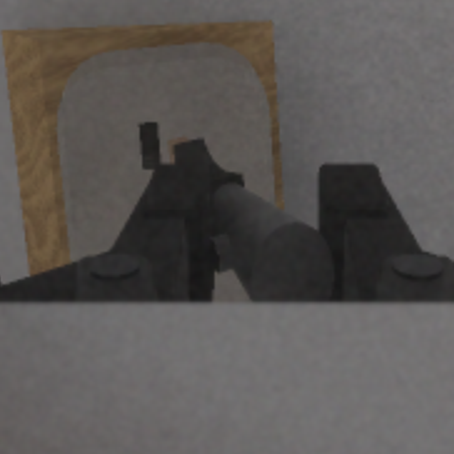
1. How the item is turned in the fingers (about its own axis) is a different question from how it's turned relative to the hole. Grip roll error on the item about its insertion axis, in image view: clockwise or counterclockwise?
counterclockwise
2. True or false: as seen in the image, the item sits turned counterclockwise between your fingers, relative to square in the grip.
True
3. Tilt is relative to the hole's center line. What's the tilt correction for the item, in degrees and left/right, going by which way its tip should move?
14.7° right
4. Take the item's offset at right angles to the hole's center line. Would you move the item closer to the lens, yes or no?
No
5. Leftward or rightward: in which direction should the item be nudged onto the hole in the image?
Leftward
